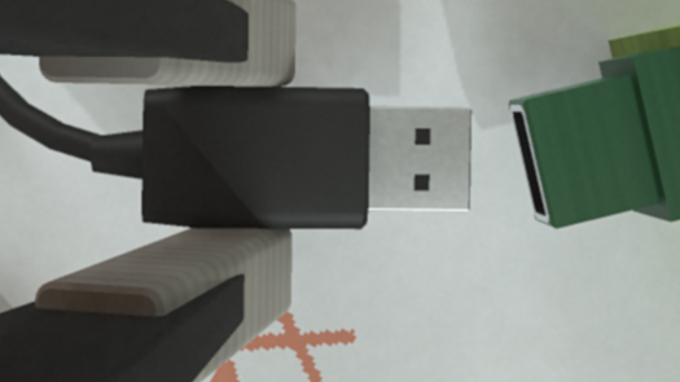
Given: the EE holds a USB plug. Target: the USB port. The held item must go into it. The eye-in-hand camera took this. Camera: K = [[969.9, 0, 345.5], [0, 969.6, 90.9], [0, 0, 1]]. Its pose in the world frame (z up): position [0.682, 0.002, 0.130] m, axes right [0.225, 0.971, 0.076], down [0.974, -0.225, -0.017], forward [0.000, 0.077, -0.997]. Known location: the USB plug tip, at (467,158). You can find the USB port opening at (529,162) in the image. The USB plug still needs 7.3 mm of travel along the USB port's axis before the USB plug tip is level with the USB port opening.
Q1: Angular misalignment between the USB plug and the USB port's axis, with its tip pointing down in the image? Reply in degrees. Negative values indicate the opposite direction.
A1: 14

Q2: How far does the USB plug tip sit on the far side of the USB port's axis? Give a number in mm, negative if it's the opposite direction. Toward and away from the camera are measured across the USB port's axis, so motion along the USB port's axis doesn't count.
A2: -1

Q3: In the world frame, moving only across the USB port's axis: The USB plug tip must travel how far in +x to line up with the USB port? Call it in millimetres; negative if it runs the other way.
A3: 2

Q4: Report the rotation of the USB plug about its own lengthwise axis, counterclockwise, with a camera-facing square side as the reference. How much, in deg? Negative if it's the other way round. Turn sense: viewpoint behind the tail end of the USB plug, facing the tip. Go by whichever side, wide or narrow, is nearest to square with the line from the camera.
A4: -4

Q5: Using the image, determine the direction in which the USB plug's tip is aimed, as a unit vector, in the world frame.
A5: [0.24, 0.97, 0.00]

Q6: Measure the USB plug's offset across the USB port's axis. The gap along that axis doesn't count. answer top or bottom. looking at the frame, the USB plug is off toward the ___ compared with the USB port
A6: top

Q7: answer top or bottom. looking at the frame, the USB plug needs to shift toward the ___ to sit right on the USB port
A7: bottom

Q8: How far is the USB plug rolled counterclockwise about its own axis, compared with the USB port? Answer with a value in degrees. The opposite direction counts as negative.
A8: -1

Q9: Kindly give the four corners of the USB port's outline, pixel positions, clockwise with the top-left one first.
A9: (512,111), (522,111), (547,216), (535,212)

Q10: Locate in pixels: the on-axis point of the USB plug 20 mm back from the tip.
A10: (296,156)

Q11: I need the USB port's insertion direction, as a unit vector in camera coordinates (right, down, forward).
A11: [0.97, -0.22, 0.08]

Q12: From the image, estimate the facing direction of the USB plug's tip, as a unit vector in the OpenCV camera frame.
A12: [1.00, 0.02, 0.07]

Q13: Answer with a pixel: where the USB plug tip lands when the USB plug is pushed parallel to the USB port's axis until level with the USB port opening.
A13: (527,144)
